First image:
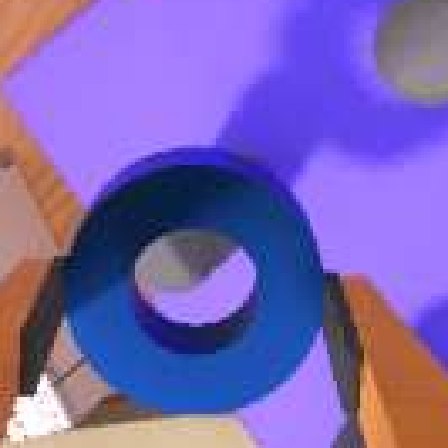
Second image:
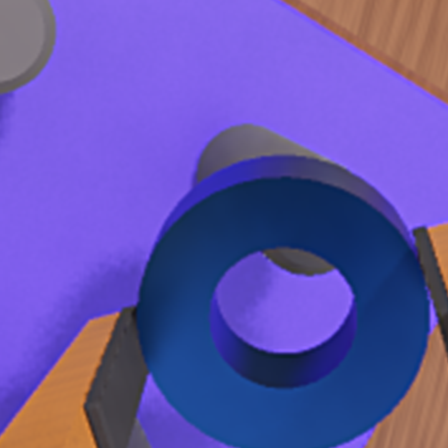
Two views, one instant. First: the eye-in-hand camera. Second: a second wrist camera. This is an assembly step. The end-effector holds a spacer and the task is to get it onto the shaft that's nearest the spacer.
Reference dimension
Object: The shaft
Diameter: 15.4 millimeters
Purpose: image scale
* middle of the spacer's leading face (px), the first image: (195, 265)
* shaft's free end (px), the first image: (163, 244)
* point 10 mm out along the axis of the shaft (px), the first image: (140, 262)
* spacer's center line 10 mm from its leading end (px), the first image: (194, 290)
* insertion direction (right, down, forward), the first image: [0.31, -0.15, 0.94]
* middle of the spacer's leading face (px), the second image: (284, 287)
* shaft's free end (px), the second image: (316, 219)
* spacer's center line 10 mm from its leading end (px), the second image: (283, 315)
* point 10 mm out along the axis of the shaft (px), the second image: (339, 235)
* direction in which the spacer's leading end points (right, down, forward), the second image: [0.03, -0.18, 0.98]
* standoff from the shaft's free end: 15.0 mm
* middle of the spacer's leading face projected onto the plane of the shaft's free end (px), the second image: (253, 259)
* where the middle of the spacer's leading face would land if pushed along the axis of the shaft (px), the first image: (226, 238)
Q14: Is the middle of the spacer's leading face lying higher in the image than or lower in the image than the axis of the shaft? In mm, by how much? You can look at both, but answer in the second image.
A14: lower, 4.7 mm
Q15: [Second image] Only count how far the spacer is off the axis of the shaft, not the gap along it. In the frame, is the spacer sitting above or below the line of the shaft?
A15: Below
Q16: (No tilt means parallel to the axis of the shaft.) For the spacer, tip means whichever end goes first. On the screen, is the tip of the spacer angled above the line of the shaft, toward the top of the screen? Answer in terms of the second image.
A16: Yes
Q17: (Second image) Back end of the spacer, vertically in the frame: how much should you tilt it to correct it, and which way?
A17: 4°, up
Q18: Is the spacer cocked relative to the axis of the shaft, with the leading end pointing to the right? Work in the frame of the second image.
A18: yes
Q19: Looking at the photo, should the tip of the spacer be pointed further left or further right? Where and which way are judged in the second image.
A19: It should be pointed further left.
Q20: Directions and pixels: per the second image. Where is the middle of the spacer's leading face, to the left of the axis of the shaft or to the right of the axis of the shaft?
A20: left
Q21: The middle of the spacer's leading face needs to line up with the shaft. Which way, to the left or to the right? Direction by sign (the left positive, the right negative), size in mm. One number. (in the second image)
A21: -8.1
